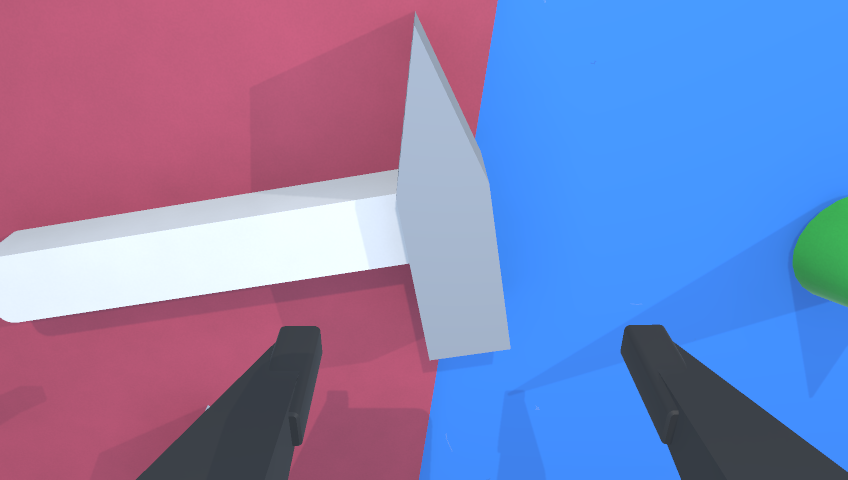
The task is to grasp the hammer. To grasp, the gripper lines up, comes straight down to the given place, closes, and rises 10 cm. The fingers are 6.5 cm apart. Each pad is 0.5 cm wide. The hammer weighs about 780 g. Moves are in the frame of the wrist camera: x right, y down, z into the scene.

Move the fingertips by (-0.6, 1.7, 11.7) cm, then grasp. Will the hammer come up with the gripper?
No.

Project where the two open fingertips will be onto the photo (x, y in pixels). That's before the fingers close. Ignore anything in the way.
(355, 335) and (515, 334)

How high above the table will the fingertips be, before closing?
1.4 cm
